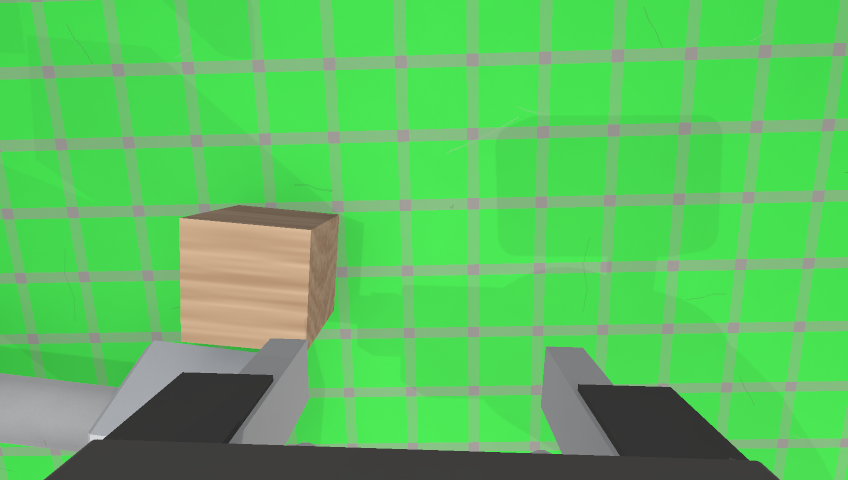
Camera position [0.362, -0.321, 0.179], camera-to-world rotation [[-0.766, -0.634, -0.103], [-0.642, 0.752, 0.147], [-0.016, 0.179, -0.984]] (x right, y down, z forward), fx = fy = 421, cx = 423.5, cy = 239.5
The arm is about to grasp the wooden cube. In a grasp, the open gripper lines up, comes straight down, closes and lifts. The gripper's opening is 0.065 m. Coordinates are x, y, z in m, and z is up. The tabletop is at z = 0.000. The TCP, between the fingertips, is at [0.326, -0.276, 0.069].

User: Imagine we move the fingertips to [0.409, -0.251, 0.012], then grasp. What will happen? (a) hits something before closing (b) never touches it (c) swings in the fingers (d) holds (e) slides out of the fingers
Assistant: a

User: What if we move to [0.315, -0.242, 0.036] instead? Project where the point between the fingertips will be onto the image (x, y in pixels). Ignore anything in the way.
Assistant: [390, 408]

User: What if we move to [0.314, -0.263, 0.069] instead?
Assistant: [429, 425]

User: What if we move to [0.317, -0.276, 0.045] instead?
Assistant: [447, 352]

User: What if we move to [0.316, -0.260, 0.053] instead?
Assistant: [417, 398]
